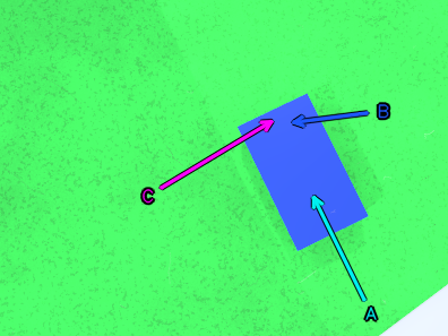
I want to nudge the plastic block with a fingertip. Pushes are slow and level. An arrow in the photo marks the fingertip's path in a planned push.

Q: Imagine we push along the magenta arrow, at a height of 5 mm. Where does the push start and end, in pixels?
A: From (161, 187) to (271, 121)

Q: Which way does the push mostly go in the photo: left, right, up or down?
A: right

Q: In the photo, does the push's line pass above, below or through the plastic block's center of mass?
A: Above it

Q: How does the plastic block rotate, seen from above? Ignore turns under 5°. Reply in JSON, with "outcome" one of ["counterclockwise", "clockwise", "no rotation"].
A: {"outcome": "clockwise"}
